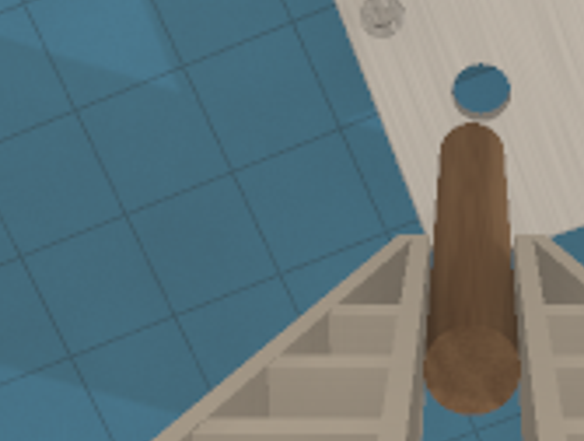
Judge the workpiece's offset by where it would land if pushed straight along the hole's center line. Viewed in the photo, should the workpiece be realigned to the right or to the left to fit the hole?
Right

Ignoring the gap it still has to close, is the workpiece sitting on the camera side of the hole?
No
